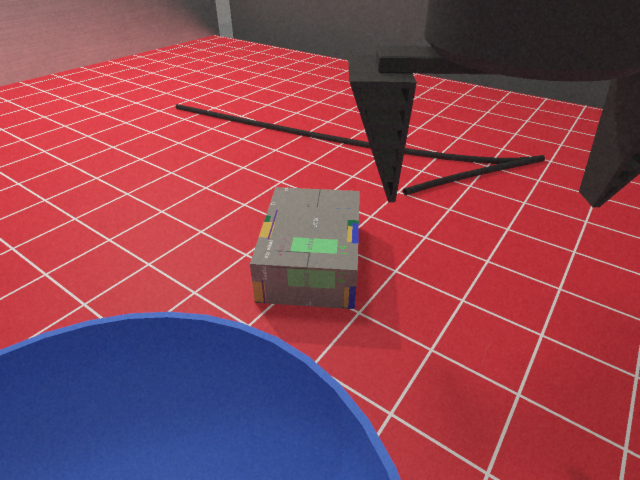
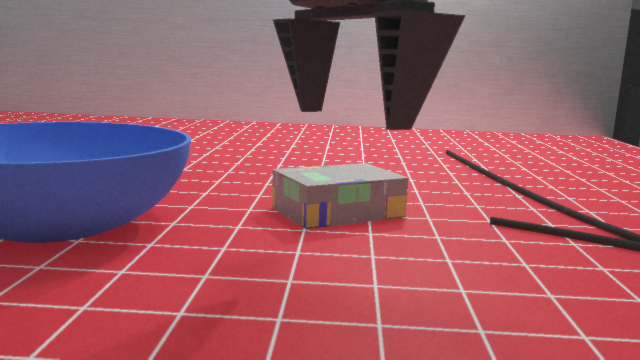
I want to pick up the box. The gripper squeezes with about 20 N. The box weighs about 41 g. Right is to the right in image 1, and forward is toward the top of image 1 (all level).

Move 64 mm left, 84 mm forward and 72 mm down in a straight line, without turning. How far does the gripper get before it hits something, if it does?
About 94 mm
